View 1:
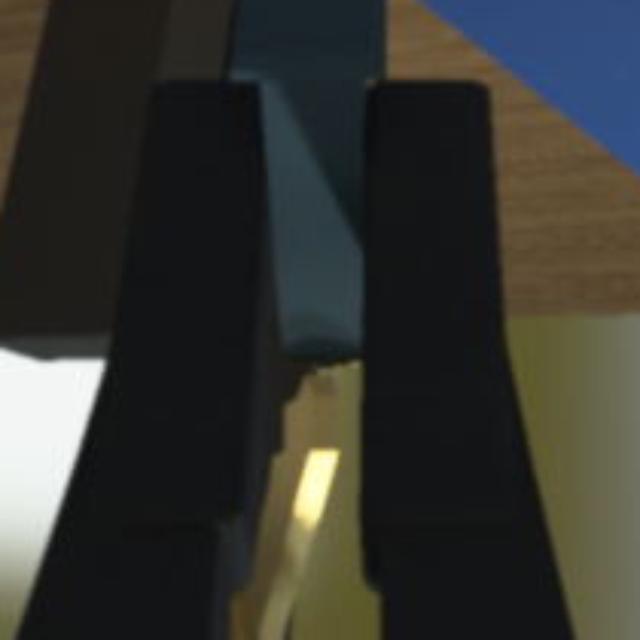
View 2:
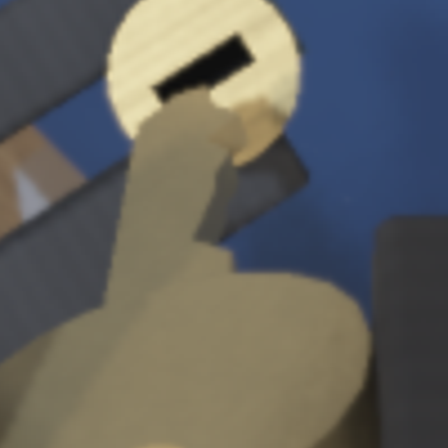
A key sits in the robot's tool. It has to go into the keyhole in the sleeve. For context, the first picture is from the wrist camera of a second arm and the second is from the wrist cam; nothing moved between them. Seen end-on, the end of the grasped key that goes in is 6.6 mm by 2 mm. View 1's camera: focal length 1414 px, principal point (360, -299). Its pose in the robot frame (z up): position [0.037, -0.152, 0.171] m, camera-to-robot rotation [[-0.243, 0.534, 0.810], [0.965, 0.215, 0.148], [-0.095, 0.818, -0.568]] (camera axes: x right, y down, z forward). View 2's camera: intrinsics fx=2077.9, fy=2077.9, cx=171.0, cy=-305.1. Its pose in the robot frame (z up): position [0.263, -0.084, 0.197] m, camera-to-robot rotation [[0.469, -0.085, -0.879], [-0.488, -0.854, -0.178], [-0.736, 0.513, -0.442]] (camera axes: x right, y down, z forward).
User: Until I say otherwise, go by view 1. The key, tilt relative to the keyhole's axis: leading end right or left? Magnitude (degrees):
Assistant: right, 15°
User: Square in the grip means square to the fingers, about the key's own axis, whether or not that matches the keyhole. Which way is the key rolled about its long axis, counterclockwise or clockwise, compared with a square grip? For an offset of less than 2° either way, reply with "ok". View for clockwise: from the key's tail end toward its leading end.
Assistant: counterclockwise
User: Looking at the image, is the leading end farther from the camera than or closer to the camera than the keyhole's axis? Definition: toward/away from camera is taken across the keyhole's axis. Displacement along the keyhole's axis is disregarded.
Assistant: closer
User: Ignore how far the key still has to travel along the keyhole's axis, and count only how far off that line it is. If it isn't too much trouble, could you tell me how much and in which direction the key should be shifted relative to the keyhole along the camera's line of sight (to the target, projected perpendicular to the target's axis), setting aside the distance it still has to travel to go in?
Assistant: 1 mm away from the camera
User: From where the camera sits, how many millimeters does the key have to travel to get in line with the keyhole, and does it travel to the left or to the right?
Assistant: 1 mm, to the right
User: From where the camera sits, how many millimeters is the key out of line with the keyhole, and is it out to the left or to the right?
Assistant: 1 mm, to the left
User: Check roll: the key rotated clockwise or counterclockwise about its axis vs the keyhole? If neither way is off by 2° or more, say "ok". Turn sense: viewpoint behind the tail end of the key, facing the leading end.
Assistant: clockwise
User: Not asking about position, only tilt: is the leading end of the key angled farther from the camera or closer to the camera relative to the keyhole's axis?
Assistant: farther
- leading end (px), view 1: (322, 385)
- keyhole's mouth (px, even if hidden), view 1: (329, 287)
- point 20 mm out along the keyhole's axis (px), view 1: (337, 449)
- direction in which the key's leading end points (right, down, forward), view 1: [0.22, -0.91, -0.34]
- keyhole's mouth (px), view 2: (203, 74)
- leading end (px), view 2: (197, 105)
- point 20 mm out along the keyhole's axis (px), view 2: (201, 99)
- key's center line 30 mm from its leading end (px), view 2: (167, 357)
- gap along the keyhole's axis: 10 mm
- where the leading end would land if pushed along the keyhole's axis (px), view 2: (198, 92)
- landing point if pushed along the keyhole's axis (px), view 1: (317, 298)
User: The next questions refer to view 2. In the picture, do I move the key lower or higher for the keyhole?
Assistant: Move it higher in the picture.
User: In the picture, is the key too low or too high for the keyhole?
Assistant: It's too low in the picture.
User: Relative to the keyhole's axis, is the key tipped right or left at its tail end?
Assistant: left
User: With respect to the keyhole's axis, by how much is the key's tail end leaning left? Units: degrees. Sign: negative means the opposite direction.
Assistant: 2
